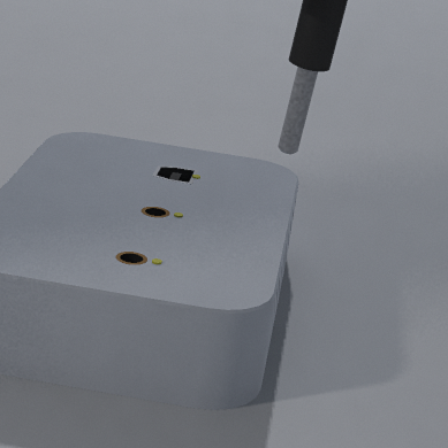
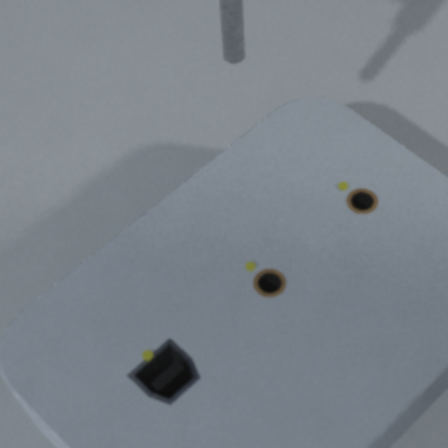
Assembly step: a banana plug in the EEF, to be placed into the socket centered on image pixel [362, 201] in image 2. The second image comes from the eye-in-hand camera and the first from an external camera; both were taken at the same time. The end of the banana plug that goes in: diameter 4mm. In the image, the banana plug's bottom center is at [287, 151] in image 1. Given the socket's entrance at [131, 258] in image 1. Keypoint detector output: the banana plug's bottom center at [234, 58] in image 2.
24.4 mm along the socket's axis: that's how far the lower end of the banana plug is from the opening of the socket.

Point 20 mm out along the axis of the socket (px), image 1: [141, 163]
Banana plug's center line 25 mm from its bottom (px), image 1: [318, 27]
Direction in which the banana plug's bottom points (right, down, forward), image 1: [-0.20, 0.86, 0.48]
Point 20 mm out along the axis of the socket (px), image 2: [374, 132]
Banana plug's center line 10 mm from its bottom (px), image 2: [231, 8]
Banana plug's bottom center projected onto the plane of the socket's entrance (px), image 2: [238, 149]
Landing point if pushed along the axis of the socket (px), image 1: [269, 264]

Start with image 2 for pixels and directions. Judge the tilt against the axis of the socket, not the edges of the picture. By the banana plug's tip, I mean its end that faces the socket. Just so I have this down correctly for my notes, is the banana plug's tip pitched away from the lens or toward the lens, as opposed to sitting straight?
Toward

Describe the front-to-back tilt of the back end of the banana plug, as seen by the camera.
Leaning away from the camera

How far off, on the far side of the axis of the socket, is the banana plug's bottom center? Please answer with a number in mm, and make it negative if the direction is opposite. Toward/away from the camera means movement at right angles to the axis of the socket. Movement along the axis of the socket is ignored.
11.4

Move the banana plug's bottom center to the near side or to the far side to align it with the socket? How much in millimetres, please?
Near side, 11.4 mm
